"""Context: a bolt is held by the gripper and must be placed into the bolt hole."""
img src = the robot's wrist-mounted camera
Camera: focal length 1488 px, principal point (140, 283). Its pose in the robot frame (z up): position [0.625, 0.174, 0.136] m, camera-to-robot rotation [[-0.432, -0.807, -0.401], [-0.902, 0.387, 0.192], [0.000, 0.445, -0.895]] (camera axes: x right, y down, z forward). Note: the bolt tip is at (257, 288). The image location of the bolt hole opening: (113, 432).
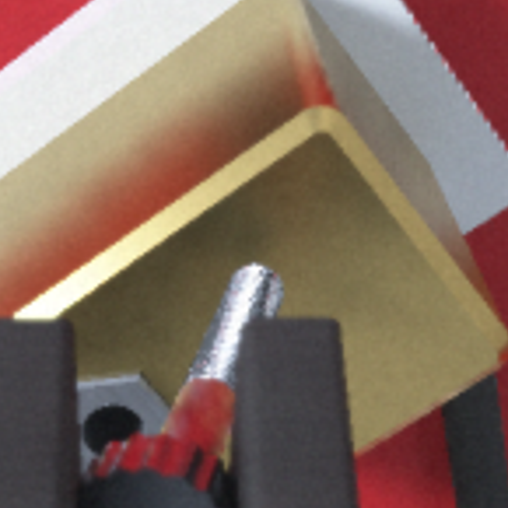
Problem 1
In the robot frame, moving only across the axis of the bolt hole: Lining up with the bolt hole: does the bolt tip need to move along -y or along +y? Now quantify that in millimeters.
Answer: 19.3 mm +y

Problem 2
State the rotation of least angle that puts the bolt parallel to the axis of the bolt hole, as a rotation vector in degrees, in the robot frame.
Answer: [13, -6, 0]

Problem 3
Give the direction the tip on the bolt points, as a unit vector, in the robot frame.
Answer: [-0.11, -0.23, -0.97]

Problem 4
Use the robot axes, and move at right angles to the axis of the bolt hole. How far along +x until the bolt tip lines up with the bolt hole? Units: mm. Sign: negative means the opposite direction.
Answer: -10.1

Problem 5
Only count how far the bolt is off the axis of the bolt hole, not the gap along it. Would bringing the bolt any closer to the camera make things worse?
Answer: Yes

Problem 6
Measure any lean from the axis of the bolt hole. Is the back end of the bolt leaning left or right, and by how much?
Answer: Left, 14.7°
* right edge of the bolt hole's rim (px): (145, 430)
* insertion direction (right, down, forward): [0.00, -0.45, 0.90]
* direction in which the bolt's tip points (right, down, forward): [0.25, -0.44, 0.86]
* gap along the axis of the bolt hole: 3.8 mm
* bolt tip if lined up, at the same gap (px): (113, 453)
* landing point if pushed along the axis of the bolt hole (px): (254, 269)
